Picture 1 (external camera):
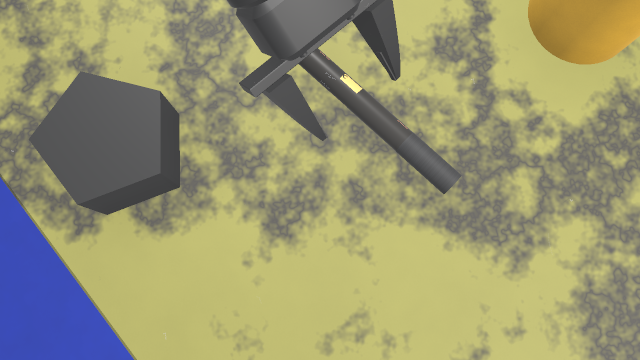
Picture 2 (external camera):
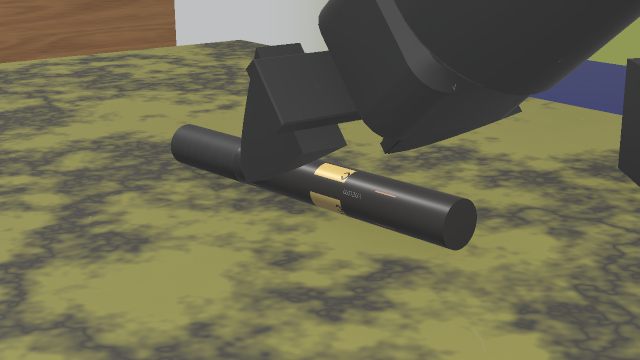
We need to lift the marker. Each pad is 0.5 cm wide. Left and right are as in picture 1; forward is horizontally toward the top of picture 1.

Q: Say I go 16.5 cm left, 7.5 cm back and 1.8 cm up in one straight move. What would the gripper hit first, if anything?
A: The marker
